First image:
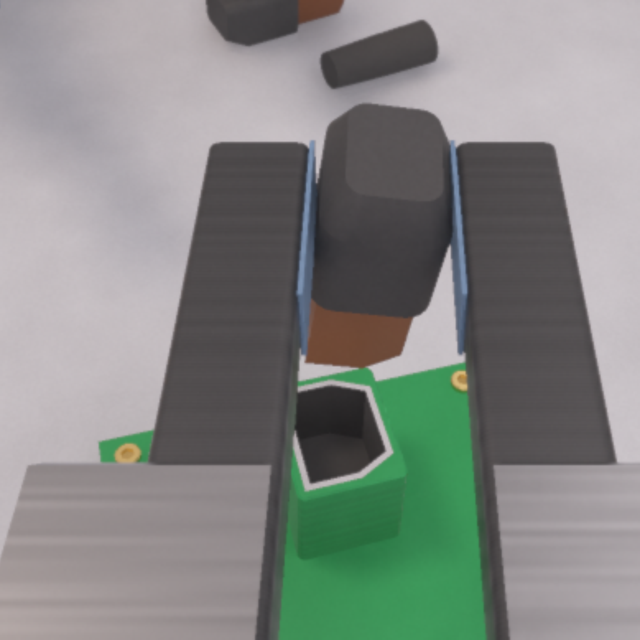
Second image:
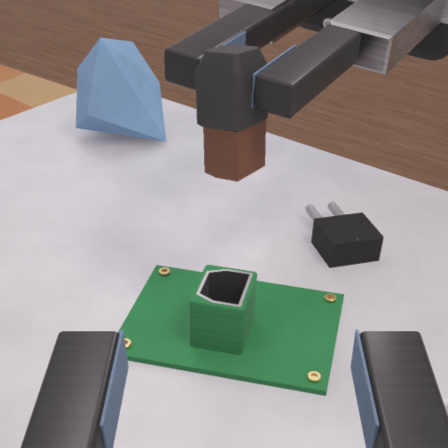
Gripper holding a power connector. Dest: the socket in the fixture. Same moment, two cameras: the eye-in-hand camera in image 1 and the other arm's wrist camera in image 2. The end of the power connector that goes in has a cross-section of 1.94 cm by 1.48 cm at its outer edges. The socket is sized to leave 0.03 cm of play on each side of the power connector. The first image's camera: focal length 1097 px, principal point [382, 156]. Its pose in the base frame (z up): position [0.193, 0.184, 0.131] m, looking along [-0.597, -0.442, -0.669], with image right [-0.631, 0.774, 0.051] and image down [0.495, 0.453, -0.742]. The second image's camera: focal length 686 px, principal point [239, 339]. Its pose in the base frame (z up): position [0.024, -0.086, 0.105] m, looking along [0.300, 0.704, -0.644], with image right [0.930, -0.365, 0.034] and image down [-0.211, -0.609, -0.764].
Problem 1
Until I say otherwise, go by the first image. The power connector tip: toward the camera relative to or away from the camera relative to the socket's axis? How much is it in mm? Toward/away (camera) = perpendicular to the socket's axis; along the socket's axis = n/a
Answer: Toward, 8 mm
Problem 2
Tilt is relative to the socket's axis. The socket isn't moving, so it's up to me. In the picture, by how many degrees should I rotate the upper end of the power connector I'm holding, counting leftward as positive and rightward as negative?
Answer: 6°
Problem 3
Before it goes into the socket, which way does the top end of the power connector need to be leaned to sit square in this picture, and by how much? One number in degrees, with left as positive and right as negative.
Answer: 6°
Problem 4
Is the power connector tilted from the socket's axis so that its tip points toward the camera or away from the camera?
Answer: Away
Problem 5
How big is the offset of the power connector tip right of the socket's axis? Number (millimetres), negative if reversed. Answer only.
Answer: 2
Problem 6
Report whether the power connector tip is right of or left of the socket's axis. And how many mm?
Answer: Right, 2 mm
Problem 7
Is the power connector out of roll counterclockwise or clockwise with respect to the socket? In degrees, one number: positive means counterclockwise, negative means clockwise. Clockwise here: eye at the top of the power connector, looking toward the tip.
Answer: -17
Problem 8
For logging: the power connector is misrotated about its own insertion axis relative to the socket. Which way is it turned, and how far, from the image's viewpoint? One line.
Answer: clockwise 17 degrees
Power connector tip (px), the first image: [354, 314]
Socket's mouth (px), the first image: [336, 429]
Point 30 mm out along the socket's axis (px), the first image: [340, 327]
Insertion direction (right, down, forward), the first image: [-0.05, 0.74, 0.67]
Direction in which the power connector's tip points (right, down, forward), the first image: [-0.15, 0.65, 0.74]
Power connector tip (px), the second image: [233, 170]
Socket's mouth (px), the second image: [224, 285]
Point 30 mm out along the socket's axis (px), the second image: [225, 215]
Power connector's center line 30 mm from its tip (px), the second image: [232, 79]
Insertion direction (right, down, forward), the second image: [-0.03, 0.76, 0.64]
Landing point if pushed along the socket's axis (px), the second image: [229, 274]
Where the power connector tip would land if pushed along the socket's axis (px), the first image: [346, 466]
